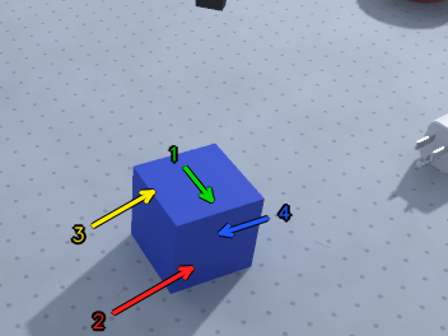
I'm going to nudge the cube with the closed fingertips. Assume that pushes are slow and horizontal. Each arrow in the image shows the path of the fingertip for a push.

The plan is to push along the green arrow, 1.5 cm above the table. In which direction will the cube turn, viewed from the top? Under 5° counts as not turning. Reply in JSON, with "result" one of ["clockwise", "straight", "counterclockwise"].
{"result": "clockwise"}
